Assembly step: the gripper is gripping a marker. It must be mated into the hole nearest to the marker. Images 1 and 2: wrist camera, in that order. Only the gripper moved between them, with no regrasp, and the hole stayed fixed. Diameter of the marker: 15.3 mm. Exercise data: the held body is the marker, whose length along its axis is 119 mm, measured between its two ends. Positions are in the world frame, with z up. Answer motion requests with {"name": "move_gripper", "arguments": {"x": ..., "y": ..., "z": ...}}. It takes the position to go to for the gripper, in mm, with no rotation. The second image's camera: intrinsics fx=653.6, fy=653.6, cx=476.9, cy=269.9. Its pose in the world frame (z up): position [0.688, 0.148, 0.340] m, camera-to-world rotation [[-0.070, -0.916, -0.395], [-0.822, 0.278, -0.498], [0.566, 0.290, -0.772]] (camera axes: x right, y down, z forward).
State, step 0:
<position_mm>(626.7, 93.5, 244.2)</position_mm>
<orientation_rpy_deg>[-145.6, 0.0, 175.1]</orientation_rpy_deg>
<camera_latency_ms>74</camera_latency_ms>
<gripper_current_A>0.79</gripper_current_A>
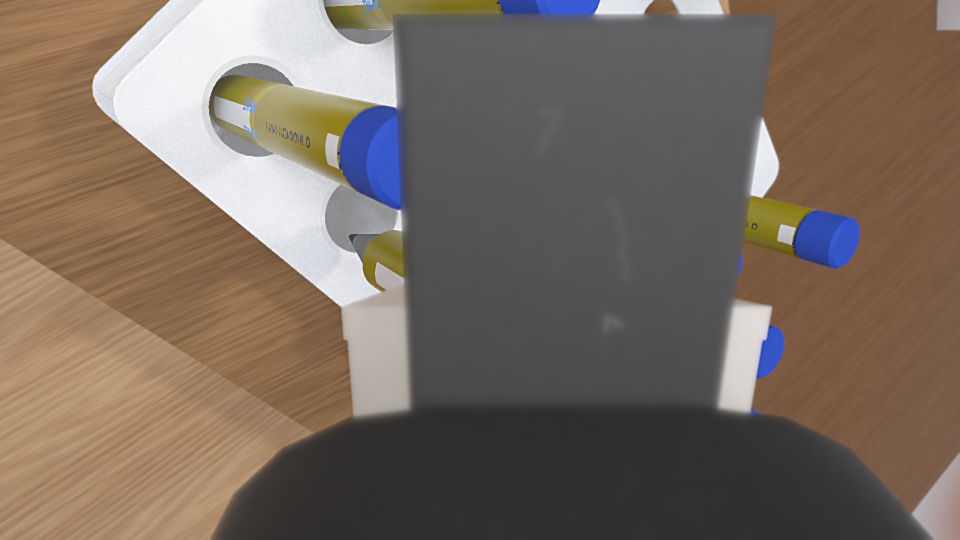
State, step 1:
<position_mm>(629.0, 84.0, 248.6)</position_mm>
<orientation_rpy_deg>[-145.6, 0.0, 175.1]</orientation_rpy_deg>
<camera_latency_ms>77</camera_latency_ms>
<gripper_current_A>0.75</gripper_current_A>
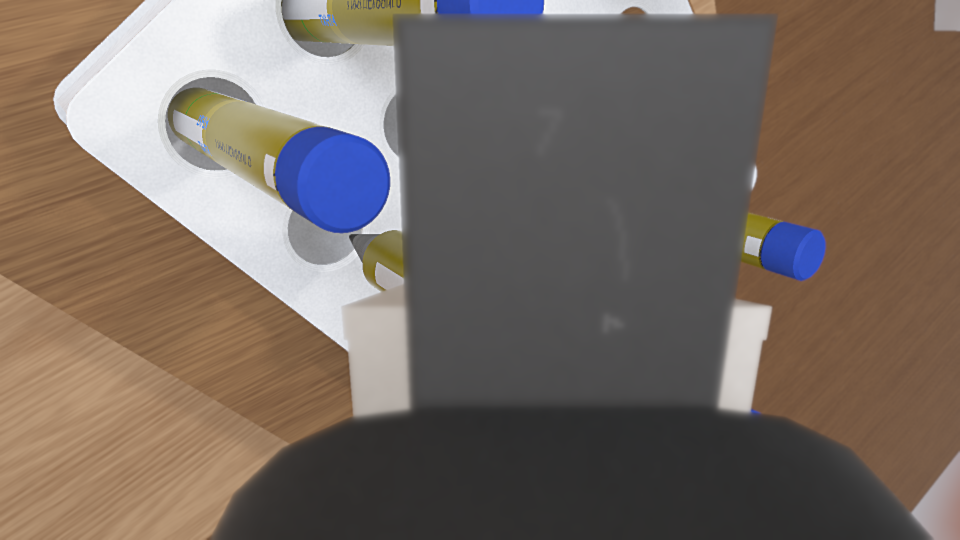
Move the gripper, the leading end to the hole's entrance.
{"name": "move_gripper", "arguments": {"x": 629.1, "y": 85.8, "z": 236.9}}
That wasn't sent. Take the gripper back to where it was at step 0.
{"name": "move_gripper", "arguments": {"x": 626.7, "y": 93.5, "z": 244.2}}
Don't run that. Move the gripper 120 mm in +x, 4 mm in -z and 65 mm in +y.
{"name": "move_gripper", "arguments": {"x": 749.0, "y": 149.0, "z": 244.6}}
